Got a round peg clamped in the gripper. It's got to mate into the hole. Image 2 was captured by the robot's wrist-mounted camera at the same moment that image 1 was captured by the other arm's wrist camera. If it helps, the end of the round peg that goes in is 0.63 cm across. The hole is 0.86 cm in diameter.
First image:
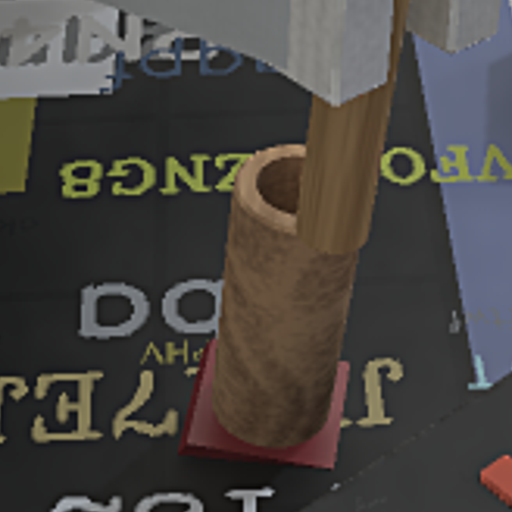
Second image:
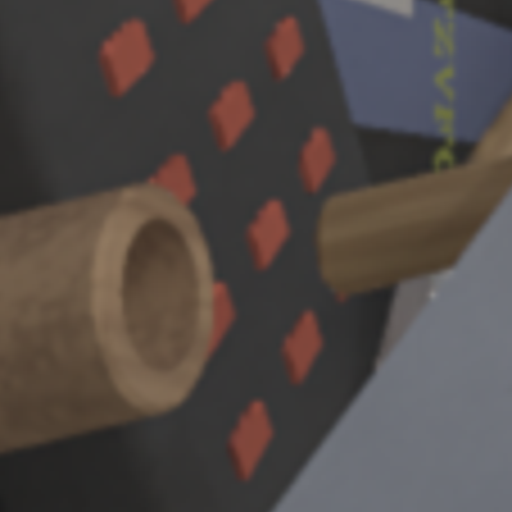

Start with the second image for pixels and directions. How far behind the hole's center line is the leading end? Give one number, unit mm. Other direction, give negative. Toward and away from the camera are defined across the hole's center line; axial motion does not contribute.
12
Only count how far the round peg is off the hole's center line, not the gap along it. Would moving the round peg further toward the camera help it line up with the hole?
Yes
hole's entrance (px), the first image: [301, 185]
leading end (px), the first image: [331, 232]
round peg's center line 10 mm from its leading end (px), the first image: [345, 140]
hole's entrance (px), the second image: [162, 293]
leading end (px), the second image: [334, 246]
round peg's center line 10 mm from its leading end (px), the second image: [483, 211]
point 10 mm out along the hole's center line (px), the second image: [331, 252]
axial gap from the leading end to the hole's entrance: 5 mm
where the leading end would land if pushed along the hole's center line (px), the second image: [257, 265]
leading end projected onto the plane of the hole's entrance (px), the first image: [324, 276]
